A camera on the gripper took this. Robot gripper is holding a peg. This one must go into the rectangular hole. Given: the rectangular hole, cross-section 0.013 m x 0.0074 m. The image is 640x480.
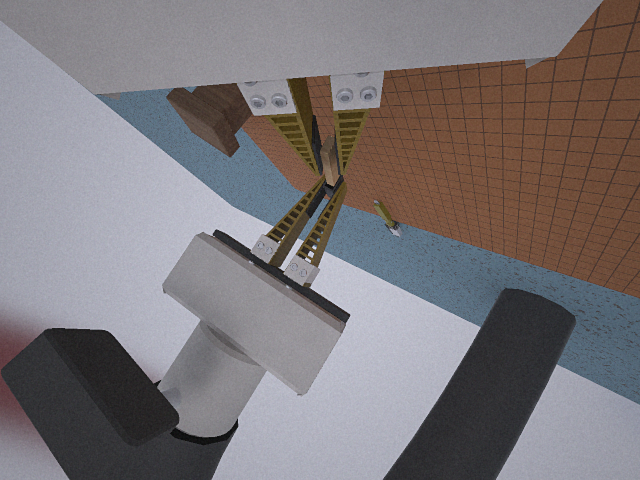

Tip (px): (333, 178)
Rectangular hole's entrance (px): (332, 180)
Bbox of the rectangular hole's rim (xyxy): [324, 171, 341, 190]
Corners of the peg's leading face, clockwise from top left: (333, 170), (340, 173), (334, 186), (327, 183)
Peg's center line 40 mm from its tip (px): (329, 149)
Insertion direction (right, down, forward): [0.18, 0.14, 0.97]
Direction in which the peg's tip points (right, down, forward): [0.12, 0.21, 0.97]
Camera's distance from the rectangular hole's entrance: 21.6 cm
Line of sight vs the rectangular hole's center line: 22°
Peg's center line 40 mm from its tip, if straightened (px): (325, 154)
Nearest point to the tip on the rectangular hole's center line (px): (331, 176)
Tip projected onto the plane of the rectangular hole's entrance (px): (335, 182)
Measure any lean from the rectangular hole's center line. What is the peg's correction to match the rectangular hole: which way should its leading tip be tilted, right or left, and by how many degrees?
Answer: Right, 4 degrees
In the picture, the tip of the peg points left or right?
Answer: left
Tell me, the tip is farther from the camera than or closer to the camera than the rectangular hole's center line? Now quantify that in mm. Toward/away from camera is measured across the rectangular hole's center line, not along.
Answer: Closer, 2.4 mm
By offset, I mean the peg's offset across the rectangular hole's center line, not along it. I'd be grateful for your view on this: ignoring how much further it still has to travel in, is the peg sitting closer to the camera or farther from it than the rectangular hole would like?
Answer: closer
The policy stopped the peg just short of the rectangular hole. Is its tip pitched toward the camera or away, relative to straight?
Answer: Its tip is pitched toward the camera.
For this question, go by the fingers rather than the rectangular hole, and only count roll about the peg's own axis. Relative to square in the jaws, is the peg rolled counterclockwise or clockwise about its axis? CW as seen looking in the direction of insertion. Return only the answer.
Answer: Clockwise
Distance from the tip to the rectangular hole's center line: 2.8 mm
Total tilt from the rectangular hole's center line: 5°
